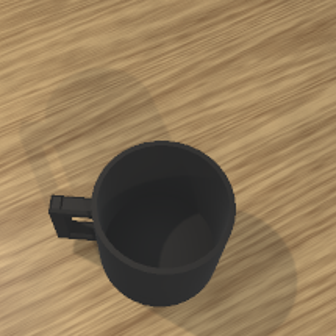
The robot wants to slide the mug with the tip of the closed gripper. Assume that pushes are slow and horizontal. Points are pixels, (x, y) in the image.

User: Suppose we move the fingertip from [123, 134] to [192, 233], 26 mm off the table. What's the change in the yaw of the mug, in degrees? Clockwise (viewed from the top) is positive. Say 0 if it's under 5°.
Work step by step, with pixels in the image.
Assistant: In the image, it goes mostly down.
The center of mass is at [151, 230].
The push's line passes right of the center of mass.
Pushing down, right of the center of mass, turns it clockwise.
Answer: 46
